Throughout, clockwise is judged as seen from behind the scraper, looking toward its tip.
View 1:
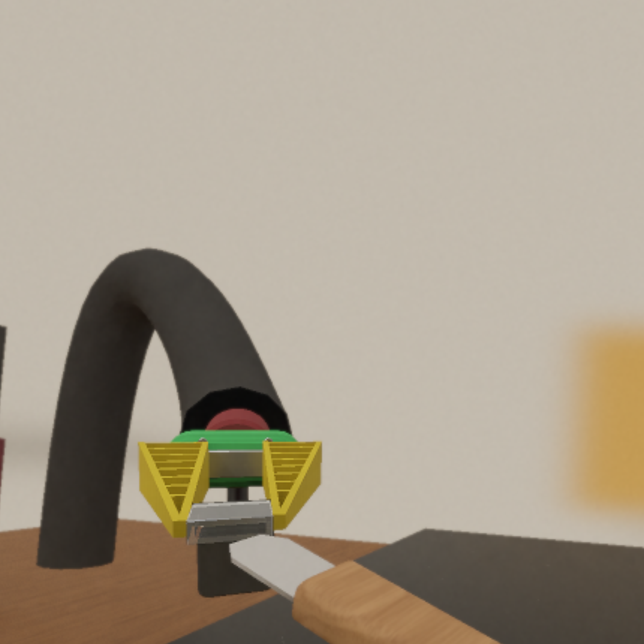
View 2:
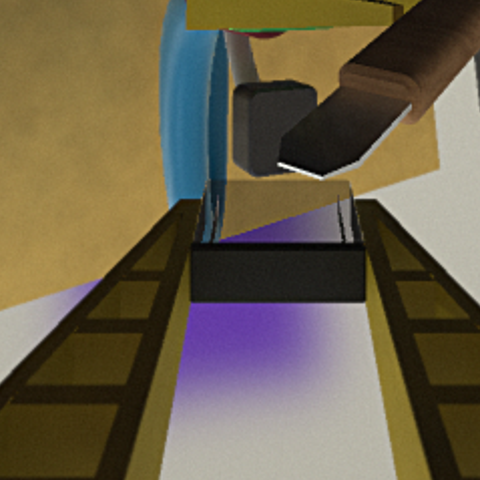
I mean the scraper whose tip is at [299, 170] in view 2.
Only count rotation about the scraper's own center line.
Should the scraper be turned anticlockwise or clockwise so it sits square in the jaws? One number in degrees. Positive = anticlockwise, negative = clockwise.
23

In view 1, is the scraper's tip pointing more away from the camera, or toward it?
Away

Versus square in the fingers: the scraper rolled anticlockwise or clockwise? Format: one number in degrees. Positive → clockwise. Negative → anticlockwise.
23
